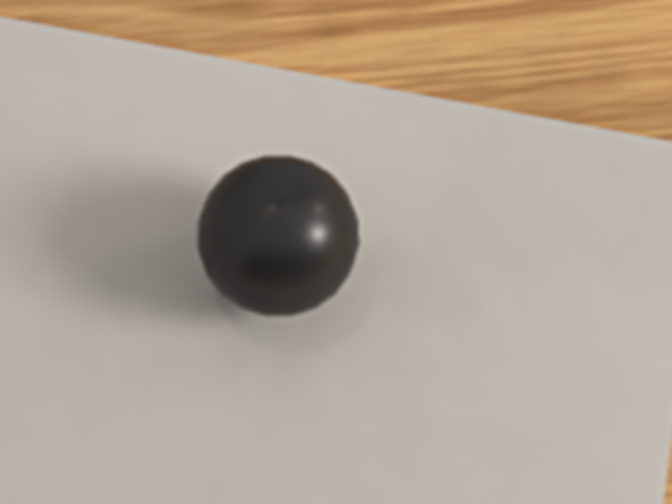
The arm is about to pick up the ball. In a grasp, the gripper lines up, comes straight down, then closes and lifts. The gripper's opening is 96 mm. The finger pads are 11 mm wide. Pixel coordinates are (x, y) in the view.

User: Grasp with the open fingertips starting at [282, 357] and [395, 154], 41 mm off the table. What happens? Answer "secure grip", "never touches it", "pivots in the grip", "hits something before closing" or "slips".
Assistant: slips
